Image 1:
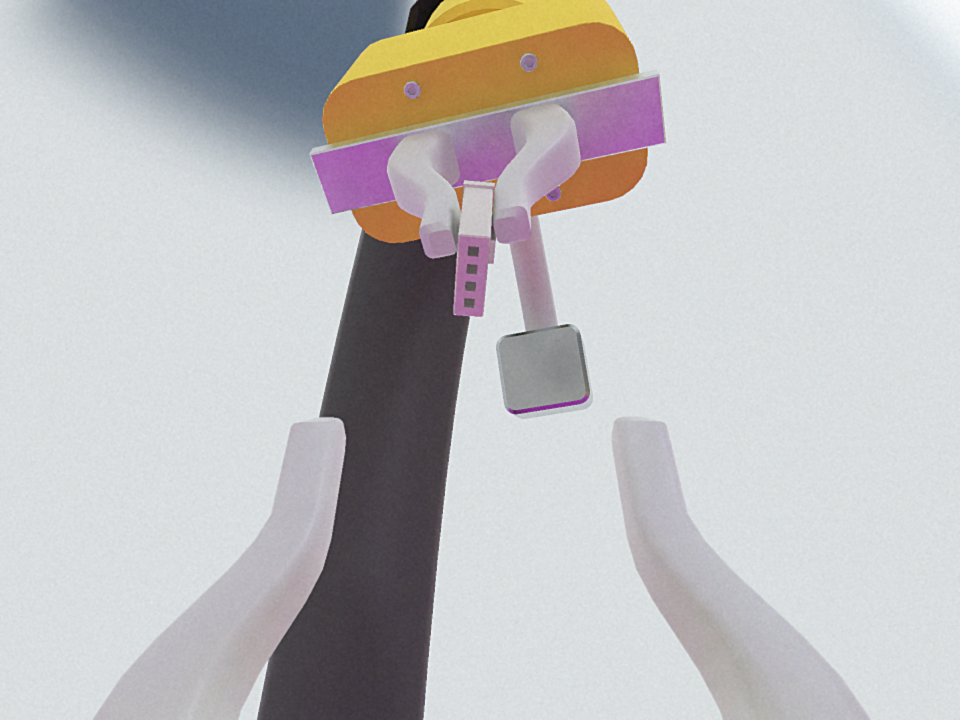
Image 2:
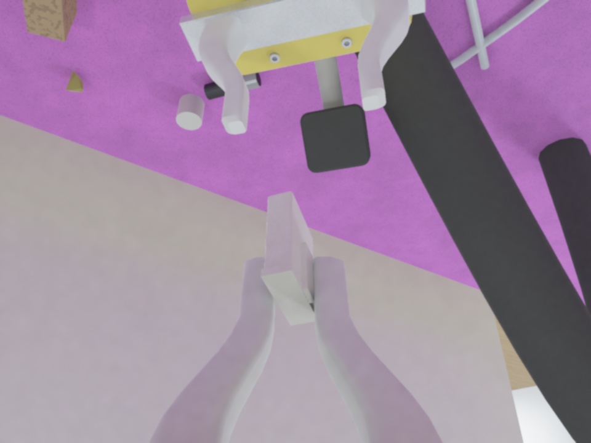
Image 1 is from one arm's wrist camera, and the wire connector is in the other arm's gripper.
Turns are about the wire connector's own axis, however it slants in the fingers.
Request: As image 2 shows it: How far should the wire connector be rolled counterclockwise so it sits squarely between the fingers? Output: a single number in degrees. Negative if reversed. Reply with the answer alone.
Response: -18
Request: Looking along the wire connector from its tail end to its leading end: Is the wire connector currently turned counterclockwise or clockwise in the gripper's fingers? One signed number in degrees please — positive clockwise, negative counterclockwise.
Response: -18
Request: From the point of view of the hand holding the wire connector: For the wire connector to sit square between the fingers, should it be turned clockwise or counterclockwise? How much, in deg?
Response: clockwise, 18 degrees
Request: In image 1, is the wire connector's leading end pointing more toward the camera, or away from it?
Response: toward
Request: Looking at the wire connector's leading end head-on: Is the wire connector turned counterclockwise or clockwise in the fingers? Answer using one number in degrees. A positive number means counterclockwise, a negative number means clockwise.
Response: -18
